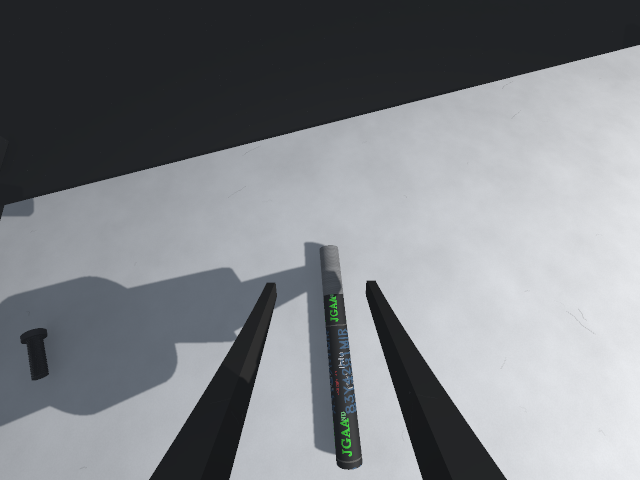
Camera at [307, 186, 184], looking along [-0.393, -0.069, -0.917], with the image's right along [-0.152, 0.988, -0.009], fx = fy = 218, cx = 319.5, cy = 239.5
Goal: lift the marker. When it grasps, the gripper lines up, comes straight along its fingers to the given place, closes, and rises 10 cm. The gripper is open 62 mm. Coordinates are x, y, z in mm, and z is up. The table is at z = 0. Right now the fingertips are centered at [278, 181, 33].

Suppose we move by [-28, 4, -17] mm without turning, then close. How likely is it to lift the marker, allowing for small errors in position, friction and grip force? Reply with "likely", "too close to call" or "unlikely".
too close to call
